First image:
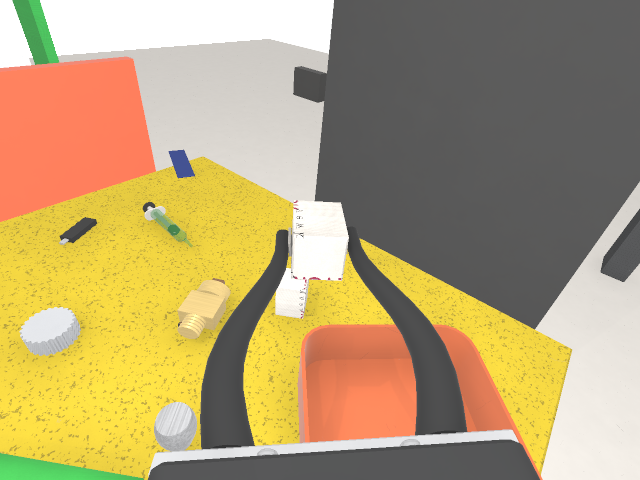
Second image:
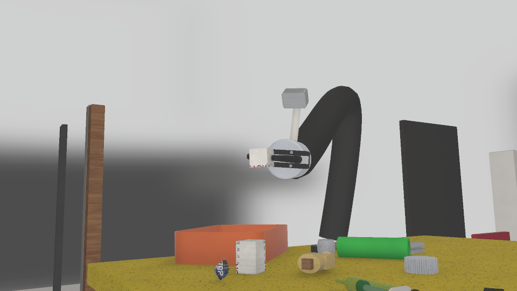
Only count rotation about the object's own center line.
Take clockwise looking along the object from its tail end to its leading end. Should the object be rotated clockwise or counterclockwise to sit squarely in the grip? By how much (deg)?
counterclockwise, 6 degrees

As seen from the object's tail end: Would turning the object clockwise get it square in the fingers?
no

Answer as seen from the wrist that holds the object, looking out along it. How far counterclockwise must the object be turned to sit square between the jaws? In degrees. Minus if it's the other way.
6

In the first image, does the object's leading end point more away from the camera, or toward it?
away

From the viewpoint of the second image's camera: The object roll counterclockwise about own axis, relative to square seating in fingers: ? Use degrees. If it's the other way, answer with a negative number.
6
